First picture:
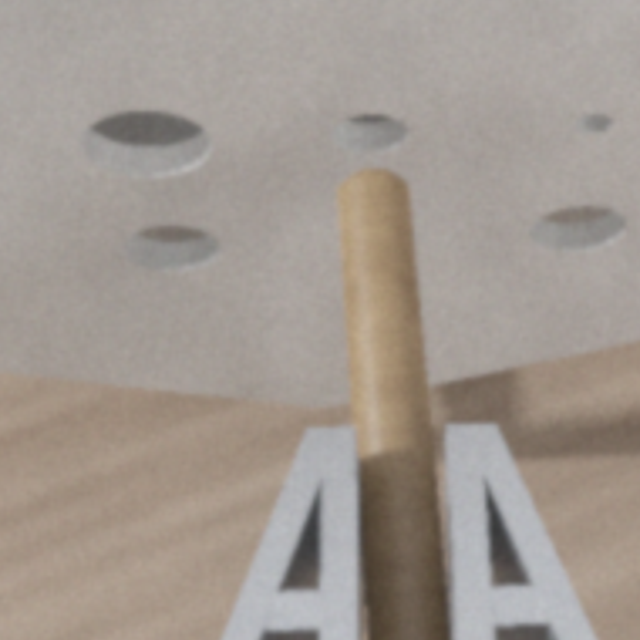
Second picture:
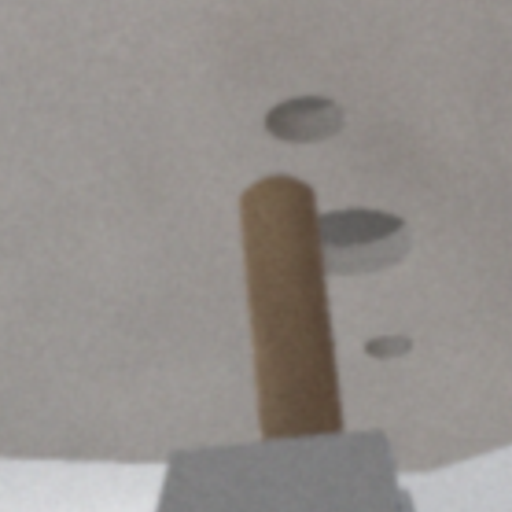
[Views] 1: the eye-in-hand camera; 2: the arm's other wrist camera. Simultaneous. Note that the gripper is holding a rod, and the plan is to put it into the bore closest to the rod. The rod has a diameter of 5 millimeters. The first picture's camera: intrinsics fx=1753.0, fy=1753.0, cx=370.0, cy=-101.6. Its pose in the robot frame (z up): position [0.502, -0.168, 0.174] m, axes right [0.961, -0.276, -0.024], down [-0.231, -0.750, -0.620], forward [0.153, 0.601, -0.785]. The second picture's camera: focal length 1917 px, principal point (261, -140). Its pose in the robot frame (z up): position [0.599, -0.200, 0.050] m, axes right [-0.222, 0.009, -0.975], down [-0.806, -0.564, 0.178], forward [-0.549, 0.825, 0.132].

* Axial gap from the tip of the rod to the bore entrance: 0.005 m
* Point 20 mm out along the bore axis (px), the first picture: (383, 406)
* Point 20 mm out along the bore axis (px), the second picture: (326, 406)
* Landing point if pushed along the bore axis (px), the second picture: (272, 126)
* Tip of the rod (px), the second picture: (276, 189)
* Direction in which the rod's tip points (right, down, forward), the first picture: [-0.07, -0.81, 0.58]
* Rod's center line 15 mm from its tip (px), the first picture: (389, 393)
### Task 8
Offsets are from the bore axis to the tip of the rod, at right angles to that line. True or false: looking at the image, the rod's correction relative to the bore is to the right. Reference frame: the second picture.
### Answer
True
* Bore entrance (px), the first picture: (370, 134)
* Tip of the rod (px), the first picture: (372, 179)
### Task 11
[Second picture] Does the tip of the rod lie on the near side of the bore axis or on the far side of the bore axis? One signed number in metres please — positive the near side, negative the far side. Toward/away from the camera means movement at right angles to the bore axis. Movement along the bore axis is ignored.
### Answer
0.000
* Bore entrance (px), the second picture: (305, 120)
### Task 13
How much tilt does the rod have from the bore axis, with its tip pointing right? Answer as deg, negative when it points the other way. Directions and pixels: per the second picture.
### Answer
-2
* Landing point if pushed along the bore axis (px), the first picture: (369, 118)
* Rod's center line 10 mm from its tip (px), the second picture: (290, 328)
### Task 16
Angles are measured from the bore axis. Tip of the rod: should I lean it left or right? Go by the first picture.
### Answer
Right.
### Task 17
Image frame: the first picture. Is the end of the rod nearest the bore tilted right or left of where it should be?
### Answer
left
